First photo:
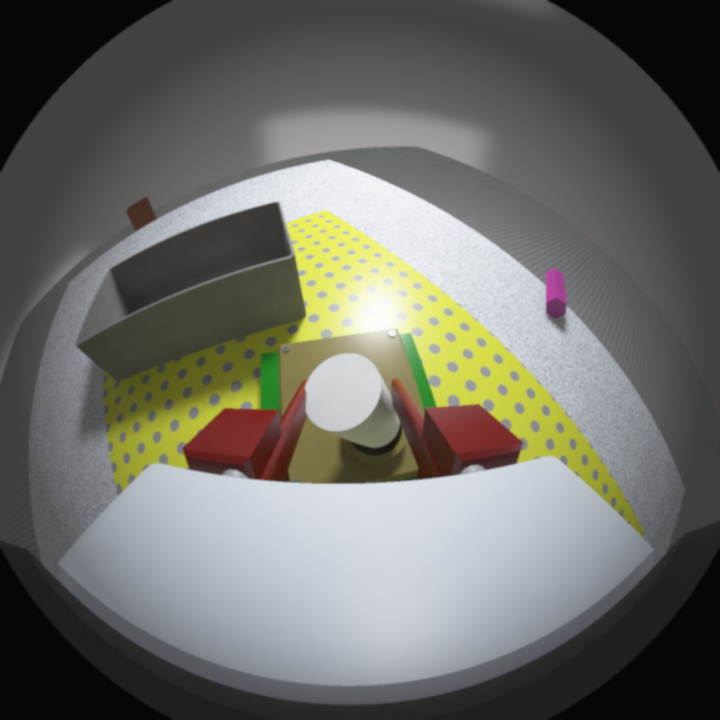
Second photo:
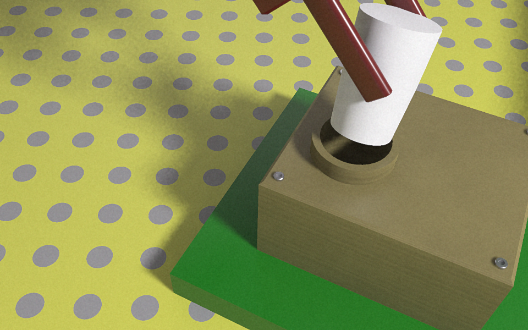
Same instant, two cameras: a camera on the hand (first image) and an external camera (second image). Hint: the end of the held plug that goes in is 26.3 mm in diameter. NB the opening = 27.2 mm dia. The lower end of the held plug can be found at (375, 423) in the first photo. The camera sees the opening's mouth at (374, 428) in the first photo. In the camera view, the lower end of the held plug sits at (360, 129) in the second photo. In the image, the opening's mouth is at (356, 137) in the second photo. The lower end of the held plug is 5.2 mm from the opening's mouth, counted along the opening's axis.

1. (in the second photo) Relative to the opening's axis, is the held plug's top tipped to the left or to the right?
right
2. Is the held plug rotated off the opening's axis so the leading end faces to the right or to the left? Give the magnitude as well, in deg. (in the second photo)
left, 7 degrees
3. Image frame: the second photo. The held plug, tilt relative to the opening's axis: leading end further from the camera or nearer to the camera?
nearer
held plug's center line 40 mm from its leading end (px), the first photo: (342, 392)
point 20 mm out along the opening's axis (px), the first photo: (378, 415)
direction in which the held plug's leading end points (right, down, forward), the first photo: [0.33, 0.48, 0.81]
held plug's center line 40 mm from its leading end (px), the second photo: (398, 23)
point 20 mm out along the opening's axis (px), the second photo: (364, 97)
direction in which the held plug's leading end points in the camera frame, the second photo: [-0.22, 0.83, 0.51]
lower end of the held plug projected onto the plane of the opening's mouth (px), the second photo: (358, 138)
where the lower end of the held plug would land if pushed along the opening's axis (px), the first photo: (374, 426)
